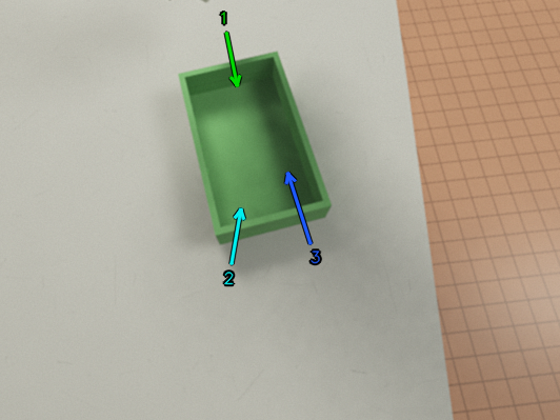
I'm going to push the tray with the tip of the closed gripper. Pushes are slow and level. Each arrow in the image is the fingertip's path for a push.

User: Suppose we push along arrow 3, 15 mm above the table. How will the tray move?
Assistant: It slides, and turns counterclockwise by about 15° (seen from above).
